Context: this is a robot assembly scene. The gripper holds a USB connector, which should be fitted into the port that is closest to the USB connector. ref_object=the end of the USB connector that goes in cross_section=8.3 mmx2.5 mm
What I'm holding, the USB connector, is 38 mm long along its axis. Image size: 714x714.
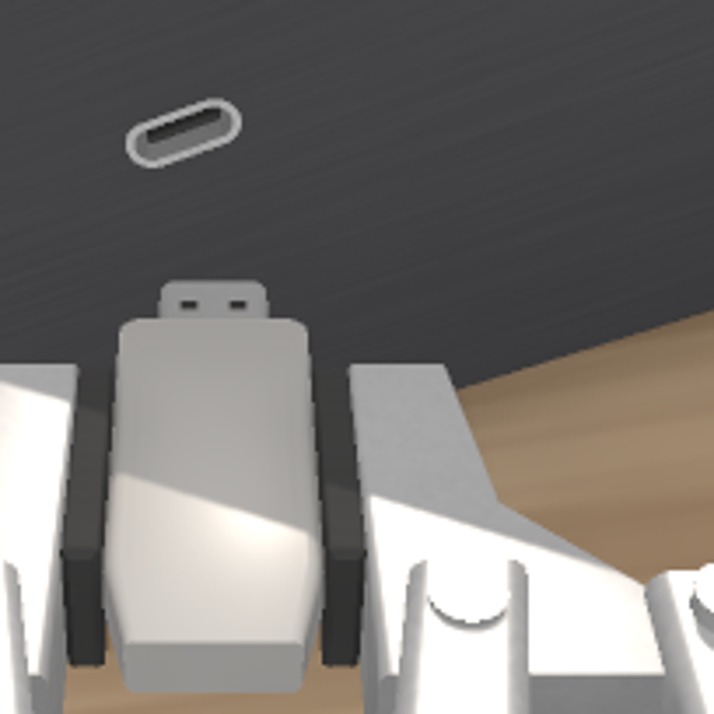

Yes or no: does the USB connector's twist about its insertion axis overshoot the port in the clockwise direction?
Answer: Yes
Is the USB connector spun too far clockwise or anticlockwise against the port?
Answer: clockwise
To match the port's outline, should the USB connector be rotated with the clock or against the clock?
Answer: against
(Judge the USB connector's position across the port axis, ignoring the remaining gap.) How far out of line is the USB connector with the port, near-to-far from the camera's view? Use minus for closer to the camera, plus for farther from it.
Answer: +3.5 mm
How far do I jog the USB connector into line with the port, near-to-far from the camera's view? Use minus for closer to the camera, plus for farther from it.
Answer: -3.5 mm
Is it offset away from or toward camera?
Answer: Away
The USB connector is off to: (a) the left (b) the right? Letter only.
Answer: b
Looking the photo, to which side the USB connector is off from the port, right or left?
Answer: Right
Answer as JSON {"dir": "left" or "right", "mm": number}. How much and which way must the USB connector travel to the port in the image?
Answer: {"dir": "left", "mm": 2.7}
